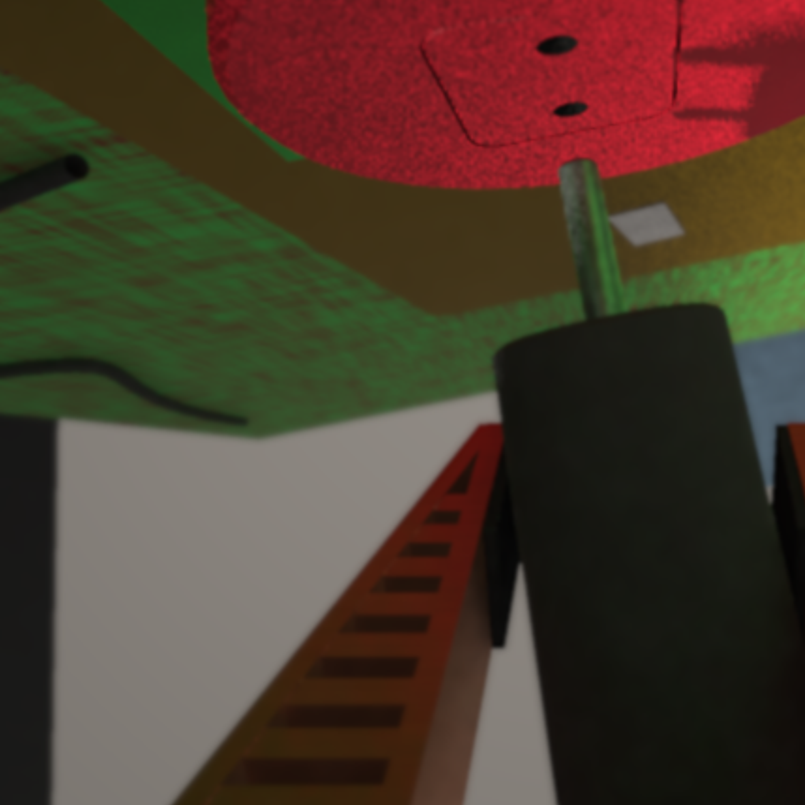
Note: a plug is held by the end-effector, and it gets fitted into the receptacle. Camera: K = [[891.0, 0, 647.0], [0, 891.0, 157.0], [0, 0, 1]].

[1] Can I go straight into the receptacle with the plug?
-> Yes. It's lined up and straight, so slide it straight in.

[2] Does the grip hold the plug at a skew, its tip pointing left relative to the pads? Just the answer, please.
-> Yes

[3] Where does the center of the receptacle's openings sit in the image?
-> (564,80)

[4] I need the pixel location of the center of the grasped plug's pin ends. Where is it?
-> (582,189)

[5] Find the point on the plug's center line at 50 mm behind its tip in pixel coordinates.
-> (671,656)

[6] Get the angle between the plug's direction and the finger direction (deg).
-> 52°

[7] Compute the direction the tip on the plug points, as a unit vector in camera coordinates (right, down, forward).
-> [-0.20, -0.92, 0.33]

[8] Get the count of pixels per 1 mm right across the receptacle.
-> 8.1

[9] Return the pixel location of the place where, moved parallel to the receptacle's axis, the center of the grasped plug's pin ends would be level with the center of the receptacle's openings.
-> (562,80)

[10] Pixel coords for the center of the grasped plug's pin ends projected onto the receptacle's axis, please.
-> (584,189)
